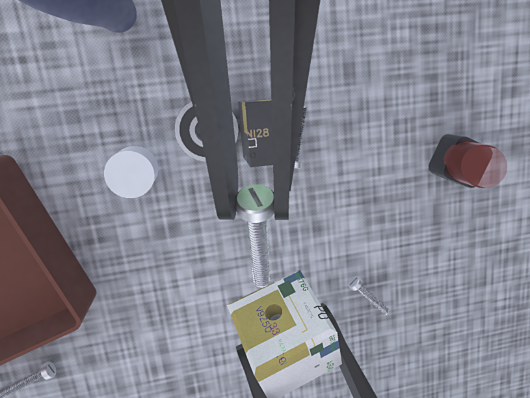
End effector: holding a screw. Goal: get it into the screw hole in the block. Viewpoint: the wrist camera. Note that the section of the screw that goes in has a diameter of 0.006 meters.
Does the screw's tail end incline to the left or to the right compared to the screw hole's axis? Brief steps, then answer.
Tip at (261, 280)
30 mm back along its center line: (257, 225)
If it were straight, that would be at (241, 227)
The difference has a component of 15.4 px to the right
At about 3.34 px/mm, that's 15.4 / 3.34 = 4.6 mm
Its tail end leans asin(4.6 / 30) = 9° that way, so its tip points to the left
=> right

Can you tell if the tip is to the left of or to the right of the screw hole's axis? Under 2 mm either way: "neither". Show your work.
Tip at (261, 280), screw hole at (273, 312)
Gap along the axis ≈ 23.3 mm
Pushed straight in, it lands at (273, 312)
Its miss has a component of 0.0 px to the left
Scale that way ≈ 2.55 px/mm
Offset = 0.0 / 2.55 = 0.0 mm
=> neither
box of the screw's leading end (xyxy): [253, 273, 269, 287]
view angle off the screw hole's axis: 30 degrees
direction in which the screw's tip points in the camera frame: [0.02, 0.70, 0.72]
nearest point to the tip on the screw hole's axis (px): (261, 280)
